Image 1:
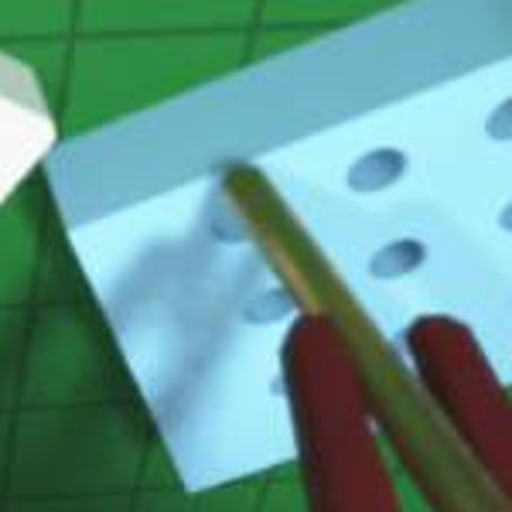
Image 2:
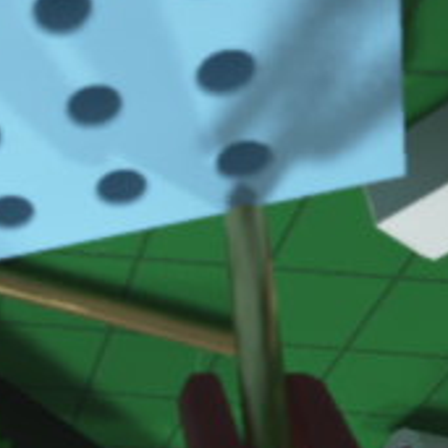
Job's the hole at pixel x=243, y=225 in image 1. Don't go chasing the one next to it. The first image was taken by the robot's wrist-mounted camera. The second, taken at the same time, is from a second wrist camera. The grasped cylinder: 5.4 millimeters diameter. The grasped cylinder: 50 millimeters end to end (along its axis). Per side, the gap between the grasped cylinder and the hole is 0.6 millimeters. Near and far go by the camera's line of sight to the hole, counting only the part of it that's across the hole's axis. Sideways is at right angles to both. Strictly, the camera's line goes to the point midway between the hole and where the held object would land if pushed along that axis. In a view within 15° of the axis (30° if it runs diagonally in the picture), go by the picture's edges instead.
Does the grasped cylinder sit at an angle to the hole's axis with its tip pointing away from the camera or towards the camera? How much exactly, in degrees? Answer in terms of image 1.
Away, 2°
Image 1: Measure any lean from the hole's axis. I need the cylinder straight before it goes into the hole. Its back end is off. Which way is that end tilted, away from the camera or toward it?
Toward the camera.
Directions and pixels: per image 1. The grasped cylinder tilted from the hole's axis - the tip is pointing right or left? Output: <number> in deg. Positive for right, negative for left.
-5
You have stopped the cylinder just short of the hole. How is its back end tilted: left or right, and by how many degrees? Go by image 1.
Right, 5°
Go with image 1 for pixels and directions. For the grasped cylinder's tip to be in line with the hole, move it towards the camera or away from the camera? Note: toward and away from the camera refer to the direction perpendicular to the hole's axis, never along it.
Away
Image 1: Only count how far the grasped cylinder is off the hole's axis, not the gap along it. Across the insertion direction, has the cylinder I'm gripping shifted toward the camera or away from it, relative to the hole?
It has shifted toward the camera.
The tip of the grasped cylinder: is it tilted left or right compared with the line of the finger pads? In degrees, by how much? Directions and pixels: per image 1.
Left, 8°
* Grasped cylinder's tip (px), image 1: [244, 185]
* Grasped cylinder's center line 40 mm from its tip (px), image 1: [431, 451]
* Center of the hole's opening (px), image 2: [243, 161]
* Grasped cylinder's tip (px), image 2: [244, 216]
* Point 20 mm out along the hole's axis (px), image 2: [270, 281]
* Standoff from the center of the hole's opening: 2.3 mm
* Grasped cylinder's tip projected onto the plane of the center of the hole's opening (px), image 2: [241, 204]
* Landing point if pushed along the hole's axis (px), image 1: [237, 172]
